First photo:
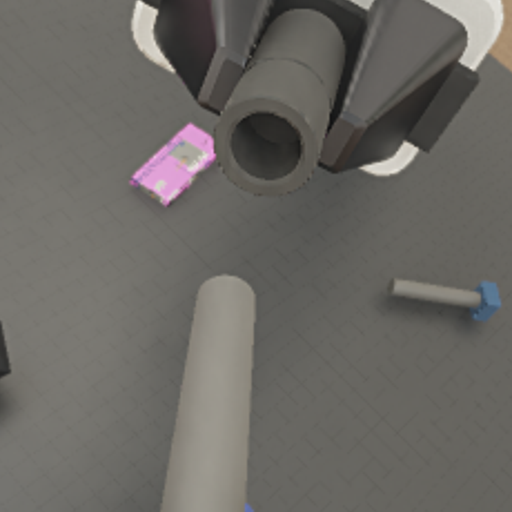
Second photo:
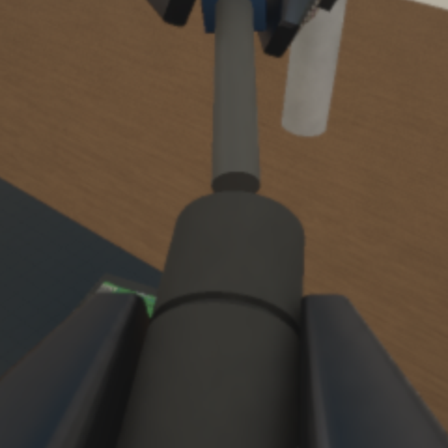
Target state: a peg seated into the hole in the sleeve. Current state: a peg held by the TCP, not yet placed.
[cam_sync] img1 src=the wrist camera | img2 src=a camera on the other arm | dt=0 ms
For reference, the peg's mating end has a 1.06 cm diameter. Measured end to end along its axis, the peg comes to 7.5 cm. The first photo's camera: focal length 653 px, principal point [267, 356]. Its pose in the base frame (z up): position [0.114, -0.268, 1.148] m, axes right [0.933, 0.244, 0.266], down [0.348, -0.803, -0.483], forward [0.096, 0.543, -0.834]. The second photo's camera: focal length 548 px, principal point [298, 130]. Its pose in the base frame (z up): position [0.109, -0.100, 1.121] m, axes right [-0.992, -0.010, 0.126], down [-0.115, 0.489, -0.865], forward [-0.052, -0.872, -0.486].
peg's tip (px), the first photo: [226, 299]
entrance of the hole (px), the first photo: [264, 149]
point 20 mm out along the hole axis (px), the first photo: [242, 205]
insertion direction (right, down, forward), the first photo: [0.19, -0.69, 0.70]
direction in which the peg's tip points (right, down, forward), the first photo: [0.01, -0.64, 0.77]
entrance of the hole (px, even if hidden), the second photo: [240, 233]
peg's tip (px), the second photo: [236, 186]
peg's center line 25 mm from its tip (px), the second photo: [235, 102]
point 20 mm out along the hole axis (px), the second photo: [252, 149]
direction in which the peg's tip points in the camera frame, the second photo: [0.08, 0.76, -0.65]
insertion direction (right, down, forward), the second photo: [-0.03, 0.65, -0.76]
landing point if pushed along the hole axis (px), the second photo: [218, 289]
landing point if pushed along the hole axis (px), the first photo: [254, 222]
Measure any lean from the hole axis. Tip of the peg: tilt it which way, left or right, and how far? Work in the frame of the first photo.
8° to the right
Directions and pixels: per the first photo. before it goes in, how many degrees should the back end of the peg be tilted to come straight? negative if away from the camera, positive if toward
-8°
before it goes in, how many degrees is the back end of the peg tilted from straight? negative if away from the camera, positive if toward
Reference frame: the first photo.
+8°
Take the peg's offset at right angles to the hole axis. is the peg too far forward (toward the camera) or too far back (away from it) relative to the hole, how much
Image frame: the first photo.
too far back, 16.4 mm
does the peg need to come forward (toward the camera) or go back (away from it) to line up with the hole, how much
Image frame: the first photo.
forward, 16.4 mm
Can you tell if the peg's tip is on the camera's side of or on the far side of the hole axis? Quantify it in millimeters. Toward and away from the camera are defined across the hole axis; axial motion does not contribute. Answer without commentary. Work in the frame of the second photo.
16.5 mm to the far side
